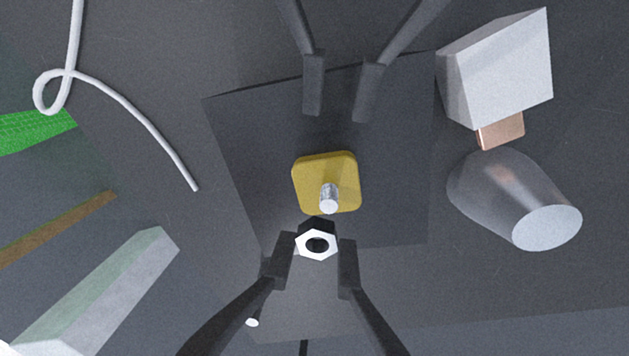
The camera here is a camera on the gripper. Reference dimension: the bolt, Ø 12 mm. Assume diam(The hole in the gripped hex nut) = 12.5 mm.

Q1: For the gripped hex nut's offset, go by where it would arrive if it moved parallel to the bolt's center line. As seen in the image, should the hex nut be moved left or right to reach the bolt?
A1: Right
